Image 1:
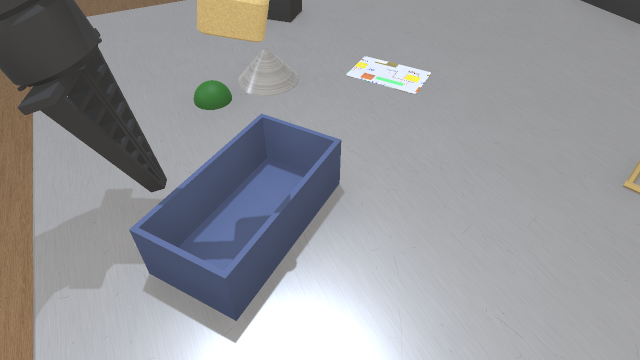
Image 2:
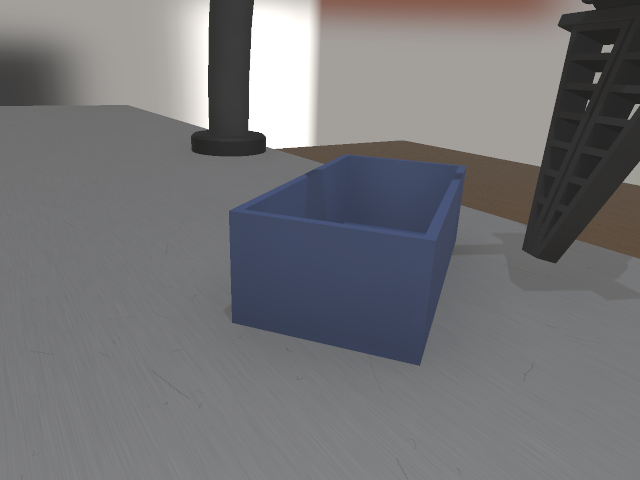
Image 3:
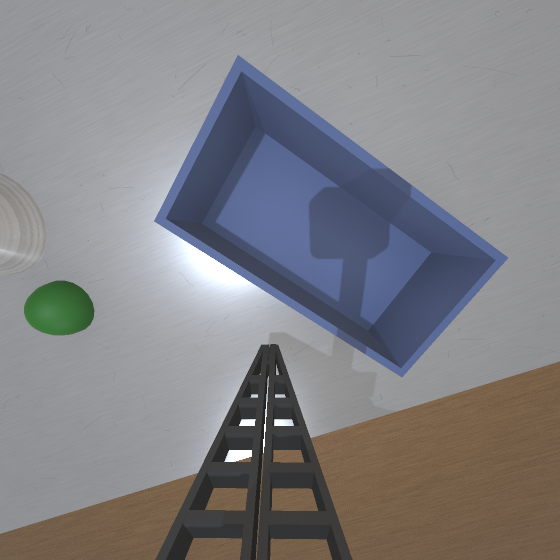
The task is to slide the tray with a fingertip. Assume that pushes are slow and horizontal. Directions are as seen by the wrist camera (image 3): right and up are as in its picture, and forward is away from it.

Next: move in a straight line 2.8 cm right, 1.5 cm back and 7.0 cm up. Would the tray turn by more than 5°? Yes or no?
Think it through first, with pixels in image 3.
The push goes from (270, 350) to (315, 242).
In image 3, it goes mostly up.
The center of mass is at (321, 238).
The push's line passes through the center of mass.
Pushing up, through the center of mass, slides it with almost no turn.
Answer: No

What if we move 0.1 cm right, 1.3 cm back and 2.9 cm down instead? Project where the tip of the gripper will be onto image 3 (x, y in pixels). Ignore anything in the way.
(270, 406)

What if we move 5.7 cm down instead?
(270, 435)
